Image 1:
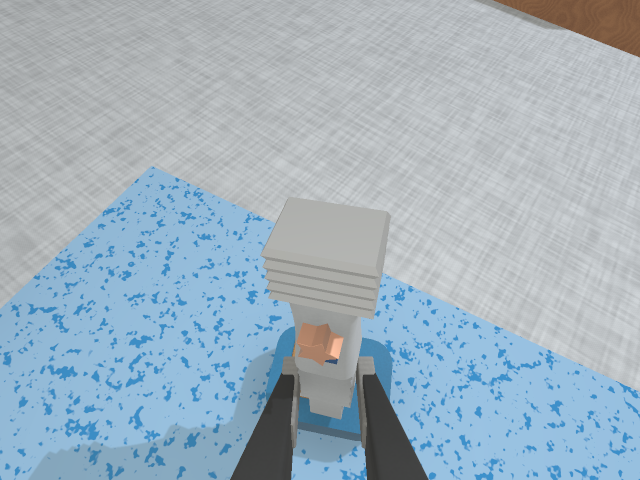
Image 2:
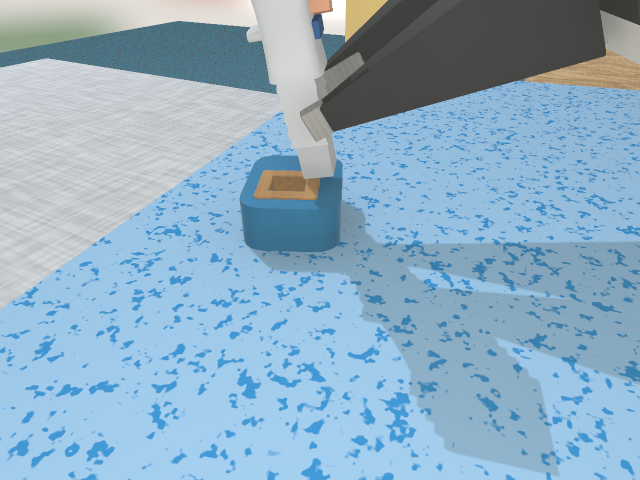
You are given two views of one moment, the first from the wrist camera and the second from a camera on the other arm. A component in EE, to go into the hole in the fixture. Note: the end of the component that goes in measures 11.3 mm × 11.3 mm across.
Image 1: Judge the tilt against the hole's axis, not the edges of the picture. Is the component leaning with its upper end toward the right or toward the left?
Its upper end is leaning toward the left.

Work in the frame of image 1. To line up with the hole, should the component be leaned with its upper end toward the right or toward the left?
Its upper end should be leaned toward the right.

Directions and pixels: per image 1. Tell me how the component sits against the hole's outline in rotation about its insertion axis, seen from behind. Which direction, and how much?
Clockwise, 4.5 degrees

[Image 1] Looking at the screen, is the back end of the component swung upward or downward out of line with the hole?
upward

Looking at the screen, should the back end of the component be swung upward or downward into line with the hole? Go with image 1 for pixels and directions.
downward

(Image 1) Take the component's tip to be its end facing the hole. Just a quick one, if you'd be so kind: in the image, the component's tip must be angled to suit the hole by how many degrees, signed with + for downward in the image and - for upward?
-11.4°

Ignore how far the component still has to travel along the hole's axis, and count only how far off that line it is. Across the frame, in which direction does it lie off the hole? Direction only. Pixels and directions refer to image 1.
right

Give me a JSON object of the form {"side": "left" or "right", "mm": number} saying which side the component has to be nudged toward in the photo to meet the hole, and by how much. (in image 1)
{"side": "left", "mm": 4}

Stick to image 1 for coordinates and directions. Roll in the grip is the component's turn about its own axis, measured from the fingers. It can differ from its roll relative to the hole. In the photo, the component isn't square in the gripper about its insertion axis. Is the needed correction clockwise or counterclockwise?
Counterclockwise

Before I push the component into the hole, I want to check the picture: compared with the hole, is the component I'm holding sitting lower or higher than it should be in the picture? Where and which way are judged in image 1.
lower

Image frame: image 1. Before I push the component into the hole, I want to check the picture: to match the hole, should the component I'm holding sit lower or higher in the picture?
higher

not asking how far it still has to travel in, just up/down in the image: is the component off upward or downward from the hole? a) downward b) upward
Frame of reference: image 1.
a
